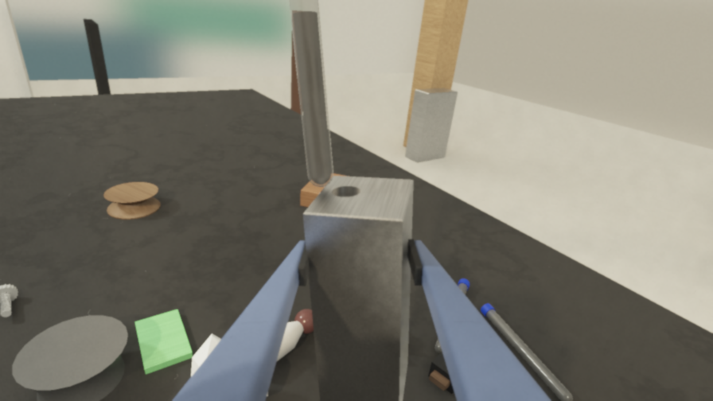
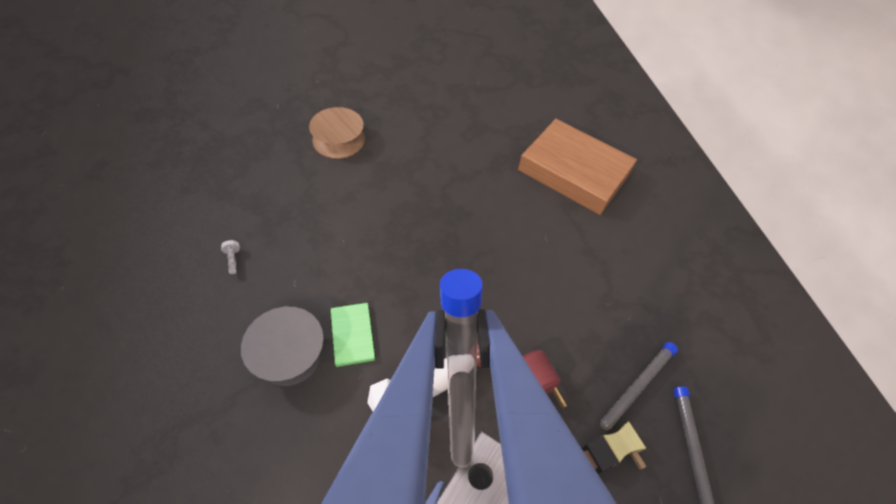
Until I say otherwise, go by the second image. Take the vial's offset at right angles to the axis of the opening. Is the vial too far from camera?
Yes
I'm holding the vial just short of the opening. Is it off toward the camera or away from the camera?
It's off away from the camera.
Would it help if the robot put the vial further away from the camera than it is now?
No
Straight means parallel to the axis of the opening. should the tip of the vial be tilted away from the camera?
yes
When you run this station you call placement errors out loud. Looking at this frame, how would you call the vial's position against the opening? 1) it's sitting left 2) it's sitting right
1
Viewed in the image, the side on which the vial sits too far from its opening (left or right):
Left
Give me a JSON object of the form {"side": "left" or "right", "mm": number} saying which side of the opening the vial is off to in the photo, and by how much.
{"side": "left", "mm": 7}
